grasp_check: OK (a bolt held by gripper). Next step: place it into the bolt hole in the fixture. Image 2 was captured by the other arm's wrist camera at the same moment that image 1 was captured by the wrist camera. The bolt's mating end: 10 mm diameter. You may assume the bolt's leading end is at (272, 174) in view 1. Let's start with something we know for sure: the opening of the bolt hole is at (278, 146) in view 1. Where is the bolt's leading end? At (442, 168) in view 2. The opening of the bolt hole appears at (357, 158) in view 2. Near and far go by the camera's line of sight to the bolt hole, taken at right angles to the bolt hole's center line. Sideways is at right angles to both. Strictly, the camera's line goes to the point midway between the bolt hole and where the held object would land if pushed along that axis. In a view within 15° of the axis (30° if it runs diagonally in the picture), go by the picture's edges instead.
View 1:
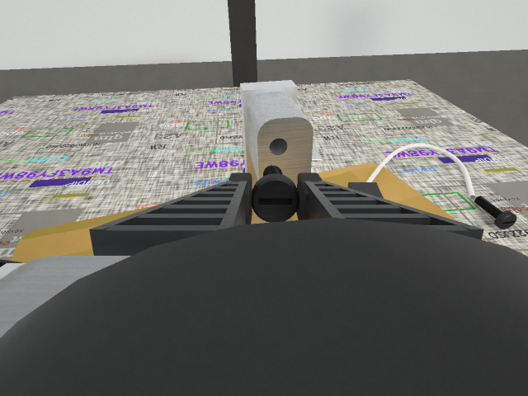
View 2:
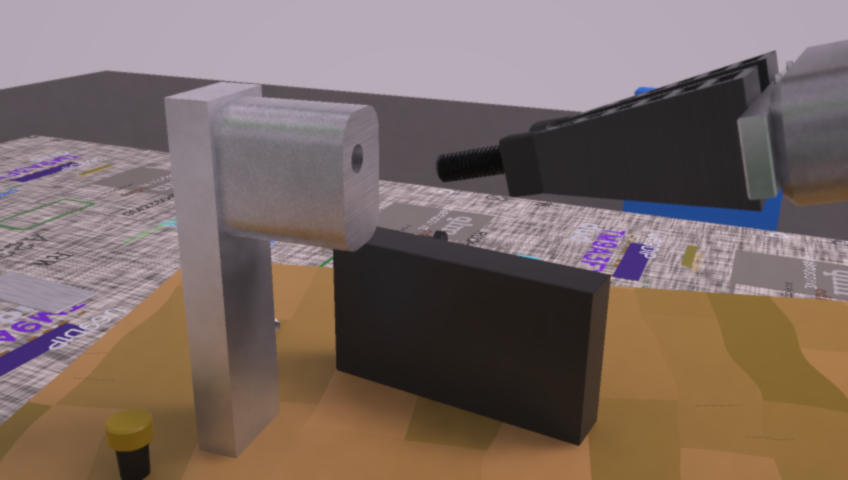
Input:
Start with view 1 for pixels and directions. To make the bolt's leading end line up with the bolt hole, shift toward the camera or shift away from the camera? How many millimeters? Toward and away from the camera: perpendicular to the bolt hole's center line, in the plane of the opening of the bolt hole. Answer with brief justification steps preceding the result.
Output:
View 1: leading end at (272, 174), bolt hole at (278, 146)
View 2: leading end at (442, 168), bolt hole at (357, 158)
Let g be the gap along the axis, d the offset away from view 1's camera, and s the offset to the right in view 1
s ≈ -8.8 mm
In view 1 it looks 11.3 mm out along the axis: 0.46 g + 0.89 d + 0.04 s = 11.3
In view 2 it looks 29.4 mm out along the axis: 0.92 g + 0.22 d + 0.31 s = 29.4
Solving: g = 36.3 mm, d = -5.7 mm
Answer: away, 5.7 mm
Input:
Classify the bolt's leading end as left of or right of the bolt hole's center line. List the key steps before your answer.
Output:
Leading end at (272, 174), bolt hole at (278, 146)
Gap along the axis ≈ 36.1 mm
Pushed straight in, it lands at (261, 144)
Its miss has a component of 14.6 px left
Scale that way ≈ 1.67 px/mm
Offset = 14.6 / 1.67 = 8.7 mm
Answer: left
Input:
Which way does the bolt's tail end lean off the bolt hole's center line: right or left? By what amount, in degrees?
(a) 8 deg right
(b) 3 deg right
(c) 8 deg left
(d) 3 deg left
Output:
d
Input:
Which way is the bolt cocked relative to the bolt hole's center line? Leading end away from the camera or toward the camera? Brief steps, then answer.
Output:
If it were straight, the bolt would be seen about 31° from end-on
It's seen about 14° from end-on
Its tail end leans 31 - 14 = 17° toward the camera, so its leading end points away from the camera
Answer: away
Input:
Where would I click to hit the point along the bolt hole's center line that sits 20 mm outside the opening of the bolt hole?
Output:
(285, 162)
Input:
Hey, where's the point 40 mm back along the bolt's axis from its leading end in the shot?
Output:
(275, 199)
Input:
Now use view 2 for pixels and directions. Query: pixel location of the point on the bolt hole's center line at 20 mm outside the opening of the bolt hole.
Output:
(408, 163)
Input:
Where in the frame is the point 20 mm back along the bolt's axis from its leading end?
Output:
(495, 160)
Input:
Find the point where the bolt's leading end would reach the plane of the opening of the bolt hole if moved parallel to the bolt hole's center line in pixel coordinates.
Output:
(345, 159)
